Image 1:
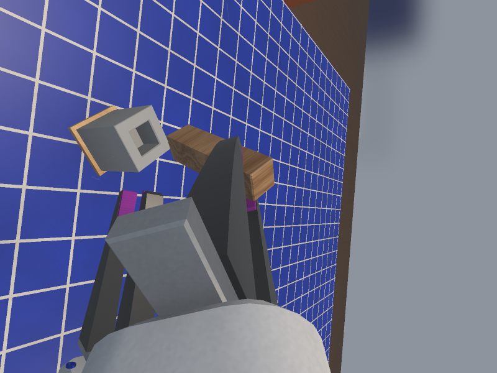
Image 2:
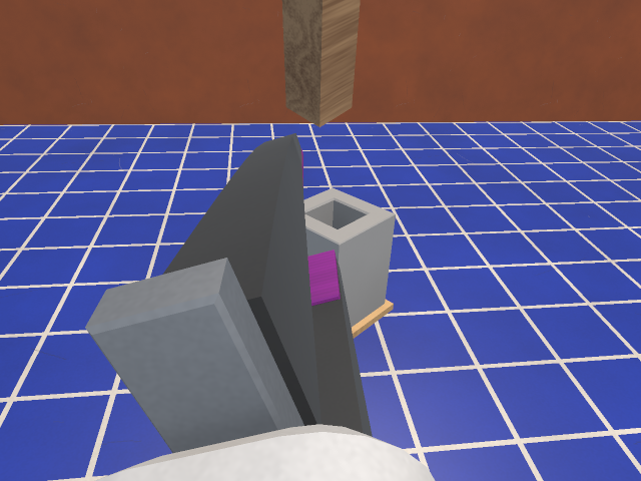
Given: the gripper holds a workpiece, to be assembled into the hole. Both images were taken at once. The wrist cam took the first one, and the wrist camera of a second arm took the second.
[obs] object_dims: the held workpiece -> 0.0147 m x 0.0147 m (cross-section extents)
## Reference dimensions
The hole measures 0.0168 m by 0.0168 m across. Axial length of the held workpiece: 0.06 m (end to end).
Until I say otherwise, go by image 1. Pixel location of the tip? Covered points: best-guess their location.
(180, 141)
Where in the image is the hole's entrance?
(145, 138)
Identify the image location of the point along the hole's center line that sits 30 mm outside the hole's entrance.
(178, 136)
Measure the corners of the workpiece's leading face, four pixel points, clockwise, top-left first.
(166, 136), (187, 125), (192, 146), (173, 157)
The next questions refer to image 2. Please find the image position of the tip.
(319, 109)
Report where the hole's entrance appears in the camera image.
(335, 212)
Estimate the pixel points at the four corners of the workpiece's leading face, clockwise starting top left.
(289, 109), (318, 92), (348, 109), (319, 127)
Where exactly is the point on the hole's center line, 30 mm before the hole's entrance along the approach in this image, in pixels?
(339, 134)
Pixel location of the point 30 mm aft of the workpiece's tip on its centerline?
(320, 15)
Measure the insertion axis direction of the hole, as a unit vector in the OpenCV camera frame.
[-0.03, 0.86, 0.51]
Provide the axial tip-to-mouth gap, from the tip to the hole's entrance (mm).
40.1 mm
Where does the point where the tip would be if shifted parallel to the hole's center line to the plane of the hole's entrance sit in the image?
(315, 219)
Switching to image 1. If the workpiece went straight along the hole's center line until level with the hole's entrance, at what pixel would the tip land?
(134, 143)
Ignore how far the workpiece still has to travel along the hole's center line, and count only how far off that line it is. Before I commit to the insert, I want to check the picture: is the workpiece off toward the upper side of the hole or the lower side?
It's off toward the lower side in the picture.
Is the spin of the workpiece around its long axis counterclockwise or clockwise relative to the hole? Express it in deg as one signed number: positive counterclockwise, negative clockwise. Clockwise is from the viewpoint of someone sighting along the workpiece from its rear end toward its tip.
0.0
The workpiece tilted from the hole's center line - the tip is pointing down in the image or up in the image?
Up
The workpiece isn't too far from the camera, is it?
No, it isn't.
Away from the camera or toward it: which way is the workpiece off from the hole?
toward
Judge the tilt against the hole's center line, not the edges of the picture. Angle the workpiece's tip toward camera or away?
toward
